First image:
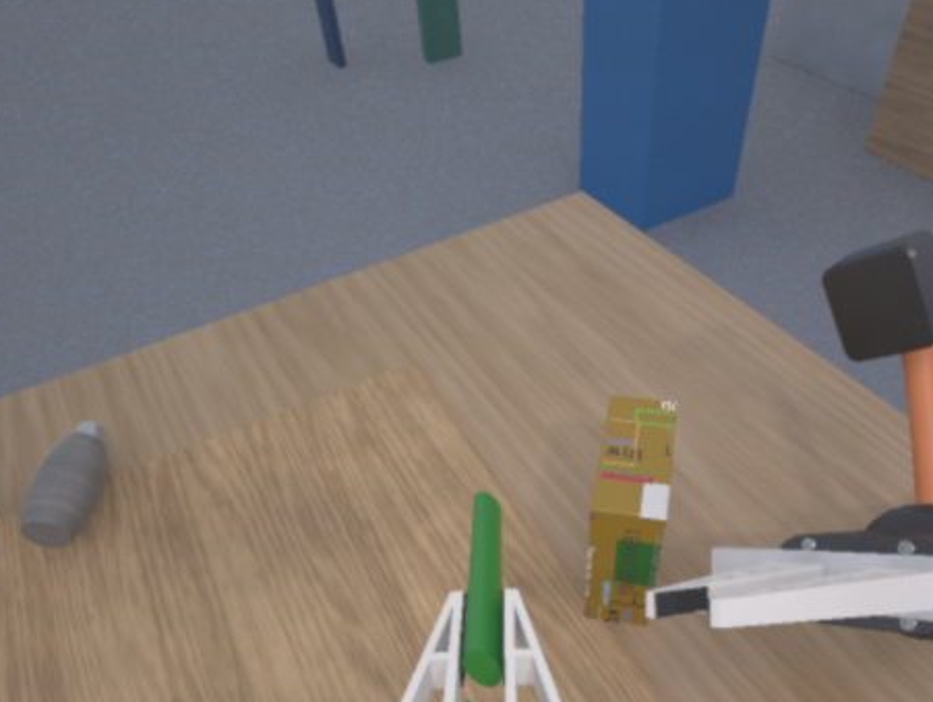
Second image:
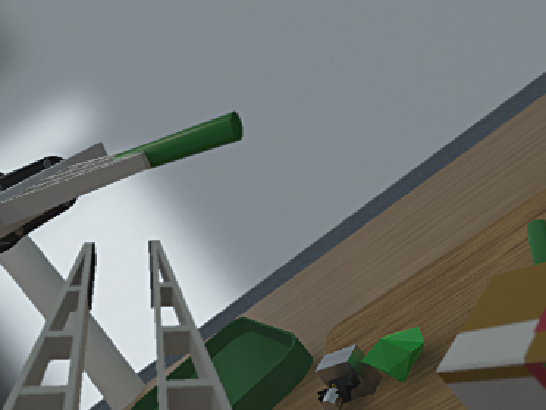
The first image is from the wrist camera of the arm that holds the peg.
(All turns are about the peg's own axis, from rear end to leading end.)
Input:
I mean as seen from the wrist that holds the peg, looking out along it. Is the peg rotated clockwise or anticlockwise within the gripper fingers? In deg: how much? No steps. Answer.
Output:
Anticlockwise, 27.0°
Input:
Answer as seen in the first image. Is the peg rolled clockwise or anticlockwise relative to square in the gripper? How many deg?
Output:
Anticlockwise, 27.0°
